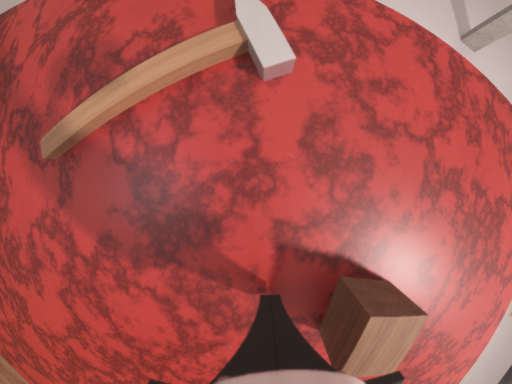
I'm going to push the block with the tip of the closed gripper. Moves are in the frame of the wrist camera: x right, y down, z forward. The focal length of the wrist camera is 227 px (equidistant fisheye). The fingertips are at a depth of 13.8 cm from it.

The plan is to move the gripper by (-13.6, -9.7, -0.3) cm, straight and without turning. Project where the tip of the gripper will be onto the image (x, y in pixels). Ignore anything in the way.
(86, 157)

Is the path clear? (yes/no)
yes
